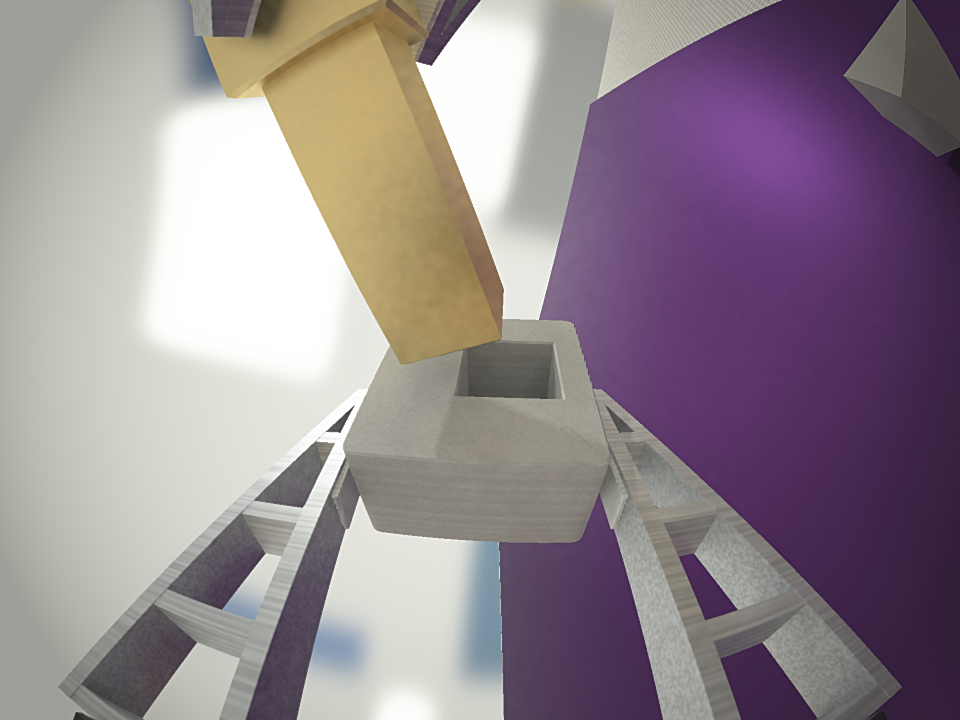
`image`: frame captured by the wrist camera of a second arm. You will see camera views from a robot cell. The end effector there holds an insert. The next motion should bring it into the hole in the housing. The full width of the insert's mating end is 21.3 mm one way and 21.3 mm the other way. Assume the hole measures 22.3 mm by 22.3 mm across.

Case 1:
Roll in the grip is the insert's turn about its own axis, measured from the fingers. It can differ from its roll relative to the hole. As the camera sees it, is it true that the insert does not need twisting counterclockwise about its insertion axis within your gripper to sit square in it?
Yes

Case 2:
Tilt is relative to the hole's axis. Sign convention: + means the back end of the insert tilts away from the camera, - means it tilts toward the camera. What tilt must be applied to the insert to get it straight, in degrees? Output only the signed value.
+2

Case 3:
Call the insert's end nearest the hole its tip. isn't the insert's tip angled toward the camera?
no

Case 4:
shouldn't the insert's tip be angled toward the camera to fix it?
yes

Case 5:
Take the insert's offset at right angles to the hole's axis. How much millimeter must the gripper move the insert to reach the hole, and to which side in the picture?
11.9 mm to the right

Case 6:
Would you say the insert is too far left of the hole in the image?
Yes

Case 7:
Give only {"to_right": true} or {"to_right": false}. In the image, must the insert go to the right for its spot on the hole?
{"to_right": true}

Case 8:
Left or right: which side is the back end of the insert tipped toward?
Left

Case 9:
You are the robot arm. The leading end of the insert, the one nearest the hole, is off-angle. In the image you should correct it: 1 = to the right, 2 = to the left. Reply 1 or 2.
2

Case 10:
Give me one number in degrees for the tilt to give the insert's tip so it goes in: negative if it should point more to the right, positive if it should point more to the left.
+19°
